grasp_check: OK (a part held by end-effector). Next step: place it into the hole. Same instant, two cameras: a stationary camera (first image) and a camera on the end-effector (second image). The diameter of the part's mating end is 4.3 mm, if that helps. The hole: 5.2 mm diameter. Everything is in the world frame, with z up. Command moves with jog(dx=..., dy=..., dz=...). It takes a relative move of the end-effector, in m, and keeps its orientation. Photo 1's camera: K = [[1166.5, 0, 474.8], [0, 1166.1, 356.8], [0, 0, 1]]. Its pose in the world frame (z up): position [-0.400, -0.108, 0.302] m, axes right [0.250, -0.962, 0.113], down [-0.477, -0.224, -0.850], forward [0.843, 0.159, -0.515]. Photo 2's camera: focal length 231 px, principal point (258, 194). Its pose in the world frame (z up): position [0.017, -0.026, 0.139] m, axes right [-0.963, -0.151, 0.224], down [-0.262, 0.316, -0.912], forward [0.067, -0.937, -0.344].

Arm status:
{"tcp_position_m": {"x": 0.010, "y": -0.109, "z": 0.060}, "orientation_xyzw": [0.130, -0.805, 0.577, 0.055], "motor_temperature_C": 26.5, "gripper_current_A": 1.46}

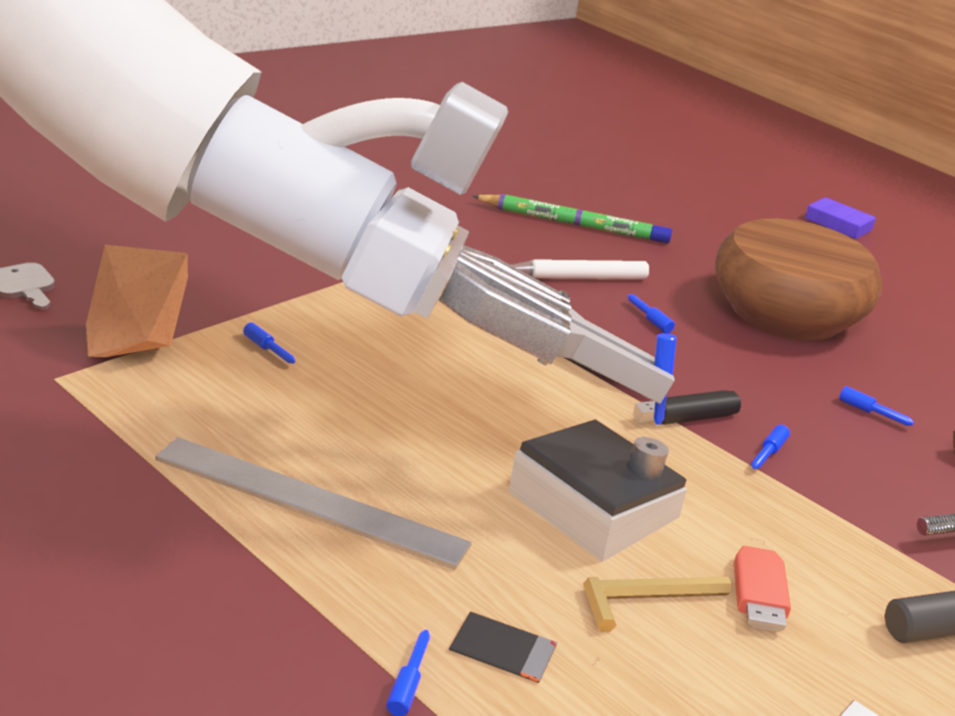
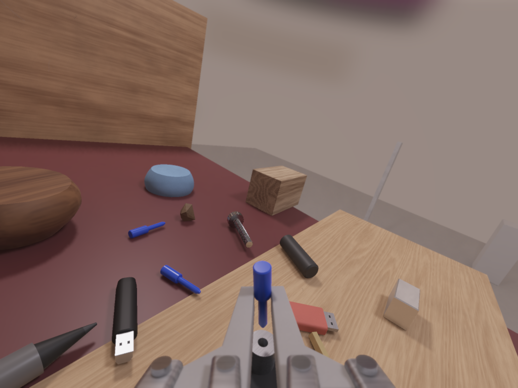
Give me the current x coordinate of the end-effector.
0.010
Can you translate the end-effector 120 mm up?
jog(dx=0.000, dy=0.000, dz=0.120)
